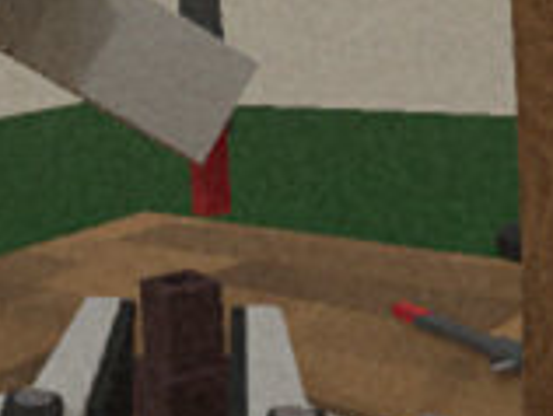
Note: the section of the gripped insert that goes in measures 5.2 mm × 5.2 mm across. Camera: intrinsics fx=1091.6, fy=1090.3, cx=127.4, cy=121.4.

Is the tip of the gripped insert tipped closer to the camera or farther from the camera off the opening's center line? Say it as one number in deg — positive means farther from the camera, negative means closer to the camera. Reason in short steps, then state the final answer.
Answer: If it were straight, the gripped insert would be seen about 77° from end-on
It's seen about 81° from end-on
Its back end leans 81 - 77 = 4° farther from the camera, so its tip points closer to the camera
Final answer: -4
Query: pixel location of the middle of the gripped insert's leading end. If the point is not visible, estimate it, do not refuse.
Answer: (212, 213)
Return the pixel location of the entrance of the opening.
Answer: (179, 279)
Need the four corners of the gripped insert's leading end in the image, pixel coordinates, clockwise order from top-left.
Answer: (192, 214), (217, 210), (232, 213), (207, 216)
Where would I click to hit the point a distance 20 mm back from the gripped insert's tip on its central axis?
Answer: (205, 105)
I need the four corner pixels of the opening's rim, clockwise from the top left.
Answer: (157, 278), (185, 272), (202, 280), (173, 286)
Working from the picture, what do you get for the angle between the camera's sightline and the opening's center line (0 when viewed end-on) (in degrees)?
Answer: 74
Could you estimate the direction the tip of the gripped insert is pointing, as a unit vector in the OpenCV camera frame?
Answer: [0.07, 1.00, 0.06]
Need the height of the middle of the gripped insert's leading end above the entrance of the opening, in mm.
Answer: 10.8
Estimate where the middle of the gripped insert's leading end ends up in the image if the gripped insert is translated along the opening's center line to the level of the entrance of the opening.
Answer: (215, 270)
